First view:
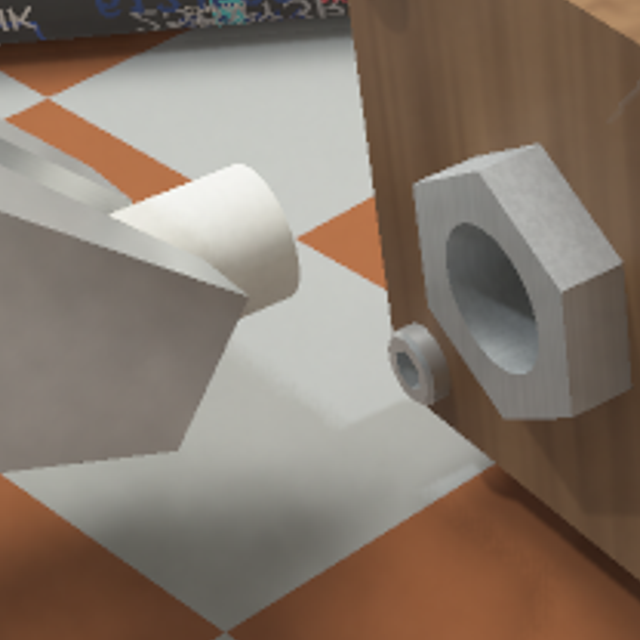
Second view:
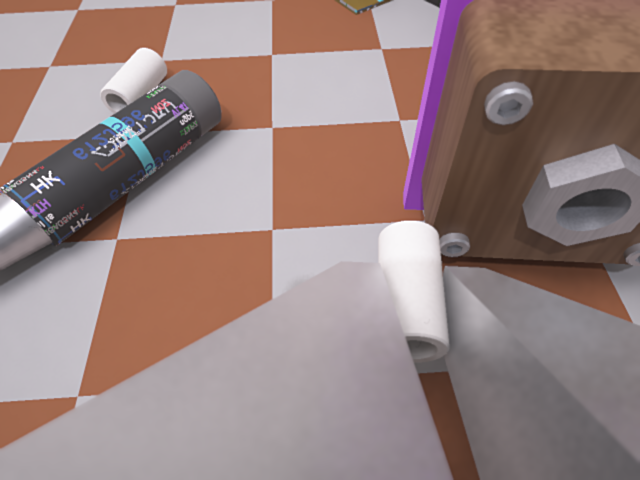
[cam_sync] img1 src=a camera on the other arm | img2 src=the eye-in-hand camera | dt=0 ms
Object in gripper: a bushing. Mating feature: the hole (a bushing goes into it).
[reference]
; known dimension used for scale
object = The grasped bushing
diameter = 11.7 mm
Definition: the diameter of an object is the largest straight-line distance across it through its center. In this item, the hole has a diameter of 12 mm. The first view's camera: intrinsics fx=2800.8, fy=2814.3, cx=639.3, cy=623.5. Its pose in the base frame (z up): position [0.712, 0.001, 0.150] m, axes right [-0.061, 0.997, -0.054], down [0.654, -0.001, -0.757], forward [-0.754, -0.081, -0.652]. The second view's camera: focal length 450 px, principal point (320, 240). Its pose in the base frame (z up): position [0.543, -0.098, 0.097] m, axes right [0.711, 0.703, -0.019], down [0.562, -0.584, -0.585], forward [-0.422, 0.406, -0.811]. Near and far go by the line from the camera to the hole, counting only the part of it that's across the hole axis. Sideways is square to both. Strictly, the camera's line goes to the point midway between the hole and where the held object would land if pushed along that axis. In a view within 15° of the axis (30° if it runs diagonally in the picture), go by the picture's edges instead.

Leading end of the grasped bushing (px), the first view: (262, 231)
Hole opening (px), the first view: (491, 299)
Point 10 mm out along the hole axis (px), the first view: (378, 351)
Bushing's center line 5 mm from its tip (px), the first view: (209, 253)
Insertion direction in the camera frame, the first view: [0.80, -0.43, 0.43]
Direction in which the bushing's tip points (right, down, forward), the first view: [0.80, -0.41, 0.43]
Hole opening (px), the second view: (592, 210)
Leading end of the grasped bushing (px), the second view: (408, 239)
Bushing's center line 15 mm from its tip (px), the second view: (411, 307)
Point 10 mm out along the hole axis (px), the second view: (609, 257)
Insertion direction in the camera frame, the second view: [0.07, -0.81, 0.58]
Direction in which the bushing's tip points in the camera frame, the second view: [0.08, -0.80, 0.59]
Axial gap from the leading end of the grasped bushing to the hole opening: 0.2 cm
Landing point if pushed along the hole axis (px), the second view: (408, 231)
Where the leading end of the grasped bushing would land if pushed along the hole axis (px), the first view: (282, 222)

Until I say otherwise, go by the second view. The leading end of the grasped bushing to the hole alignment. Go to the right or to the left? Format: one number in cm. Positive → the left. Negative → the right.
-3.3

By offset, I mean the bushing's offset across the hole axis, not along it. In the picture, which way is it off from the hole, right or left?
left
